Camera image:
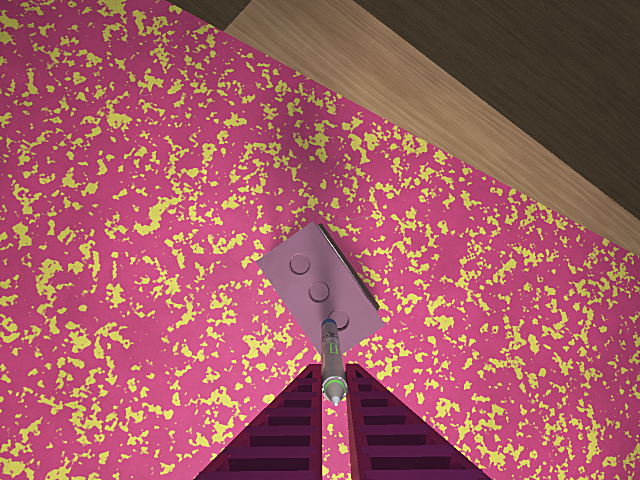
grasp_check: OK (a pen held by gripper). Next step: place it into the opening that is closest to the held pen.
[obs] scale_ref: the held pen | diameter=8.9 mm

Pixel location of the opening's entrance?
(338, 320)

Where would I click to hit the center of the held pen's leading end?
(329, 325)

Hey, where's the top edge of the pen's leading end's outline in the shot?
(329, 319)

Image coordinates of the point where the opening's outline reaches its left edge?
(328, 320)

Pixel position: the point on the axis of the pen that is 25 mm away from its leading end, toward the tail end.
(330, 336)

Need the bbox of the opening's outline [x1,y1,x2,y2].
[328, 310, 348, 329]

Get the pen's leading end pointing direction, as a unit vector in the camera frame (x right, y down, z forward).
[0.00, -0.01, 1.00]

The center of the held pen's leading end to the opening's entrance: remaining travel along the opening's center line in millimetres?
Unclear from nearly end-on: roughly 0 to 18 mm. A look from the side would help.

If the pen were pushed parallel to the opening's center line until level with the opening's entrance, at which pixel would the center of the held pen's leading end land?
(329, 325)

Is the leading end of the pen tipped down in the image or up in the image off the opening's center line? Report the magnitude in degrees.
1 degree up

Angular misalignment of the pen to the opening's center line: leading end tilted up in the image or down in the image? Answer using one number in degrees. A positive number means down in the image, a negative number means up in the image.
-1

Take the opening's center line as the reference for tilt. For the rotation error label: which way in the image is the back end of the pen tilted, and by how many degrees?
Right, 3°

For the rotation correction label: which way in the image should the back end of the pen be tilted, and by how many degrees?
Left, 3°

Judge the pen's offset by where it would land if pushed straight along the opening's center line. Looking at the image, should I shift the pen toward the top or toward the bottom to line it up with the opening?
Shift it toward the top of the image.
